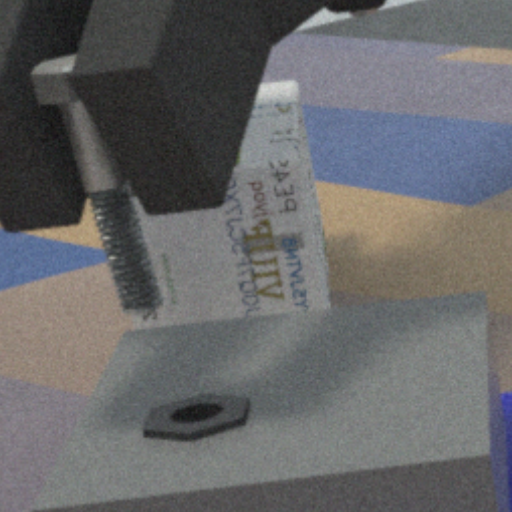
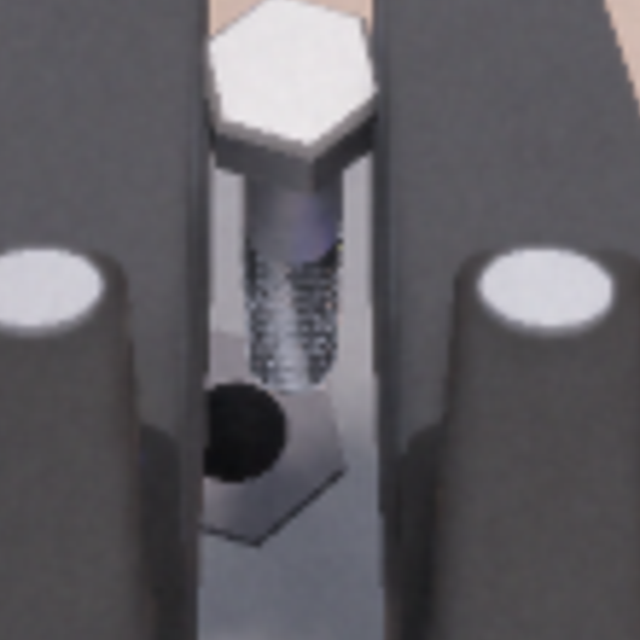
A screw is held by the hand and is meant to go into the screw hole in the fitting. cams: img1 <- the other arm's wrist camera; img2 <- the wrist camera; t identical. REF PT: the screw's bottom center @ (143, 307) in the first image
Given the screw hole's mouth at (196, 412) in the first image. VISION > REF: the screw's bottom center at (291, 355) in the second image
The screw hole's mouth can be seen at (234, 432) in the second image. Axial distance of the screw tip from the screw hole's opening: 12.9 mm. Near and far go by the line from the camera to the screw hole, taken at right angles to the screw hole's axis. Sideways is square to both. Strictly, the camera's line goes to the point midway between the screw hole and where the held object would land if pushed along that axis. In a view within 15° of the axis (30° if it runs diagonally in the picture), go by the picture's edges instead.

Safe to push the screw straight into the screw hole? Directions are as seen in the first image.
No. Tilt the screw's upper end 4 deg right, pivoting on its bottom. Shift the screw 3 mm right and 3 mm toward the camera. Then guide it straight in.

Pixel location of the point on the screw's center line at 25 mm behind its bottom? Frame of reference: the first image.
(80, 96)

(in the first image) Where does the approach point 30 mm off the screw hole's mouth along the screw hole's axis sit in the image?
(142, 165)

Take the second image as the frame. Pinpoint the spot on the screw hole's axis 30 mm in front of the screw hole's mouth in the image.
(182, 172)

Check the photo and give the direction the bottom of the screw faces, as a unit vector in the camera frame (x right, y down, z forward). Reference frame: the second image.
[0.00, 0.56, 0.83]

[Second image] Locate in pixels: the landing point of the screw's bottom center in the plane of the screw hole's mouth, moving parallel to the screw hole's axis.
(307, 455)

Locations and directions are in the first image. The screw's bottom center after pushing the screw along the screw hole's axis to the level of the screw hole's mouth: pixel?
(166, 409)
